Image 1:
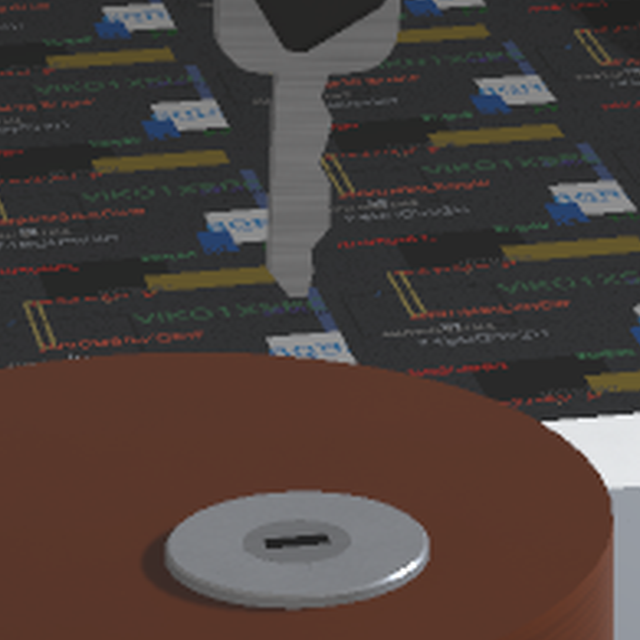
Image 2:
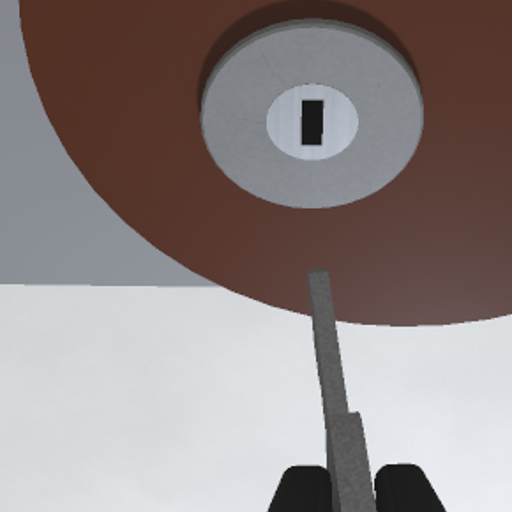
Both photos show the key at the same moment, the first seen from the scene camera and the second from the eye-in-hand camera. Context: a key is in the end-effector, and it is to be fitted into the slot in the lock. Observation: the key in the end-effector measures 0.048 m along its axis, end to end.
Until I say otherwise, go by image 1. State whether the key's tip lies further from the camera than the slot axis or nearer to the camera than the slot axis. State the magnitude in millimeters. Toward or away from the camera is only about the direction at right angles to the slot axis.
0 mm

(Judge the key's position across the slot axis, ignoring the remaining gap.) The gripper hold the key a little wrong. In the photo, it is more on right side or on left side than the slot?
Right side

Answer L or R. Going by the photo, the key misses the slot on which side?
R

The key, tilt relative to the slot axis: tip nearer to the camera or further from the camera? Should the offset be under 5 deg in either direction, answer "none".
nearer

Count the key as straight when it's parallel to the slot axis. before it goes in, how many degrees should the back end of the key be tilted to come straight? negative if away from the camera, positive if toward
+6°

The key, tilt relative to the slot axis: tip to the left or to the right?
left

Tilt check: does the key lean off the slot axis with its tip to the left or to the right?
left

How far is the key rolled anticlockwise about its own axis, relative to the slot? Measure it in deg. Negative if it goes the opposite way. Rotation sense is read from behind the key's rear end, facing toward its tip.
2

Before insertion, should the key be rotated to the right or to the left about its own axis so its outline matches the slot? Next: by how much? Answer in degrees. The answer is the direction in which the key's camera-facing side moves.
left, 2 deg
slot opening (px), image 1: (296, 541)
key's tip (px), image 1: (296, 294)
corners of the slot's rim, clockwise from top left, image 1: (262, 539), (326, 533), (331, 543), (267, 549)
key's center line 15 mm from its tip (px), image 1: (300, 168)
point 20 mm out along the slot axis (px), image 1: (292, 386)
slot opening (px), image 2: (312, 122)
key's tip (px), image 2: (316, 274)
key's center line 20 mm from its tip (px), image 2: (334, 404)
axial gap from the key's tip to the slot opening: 31 mm
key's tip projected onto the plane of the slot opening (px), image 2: (314, 126)
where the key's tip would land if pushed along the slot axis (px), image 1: (302, 540)
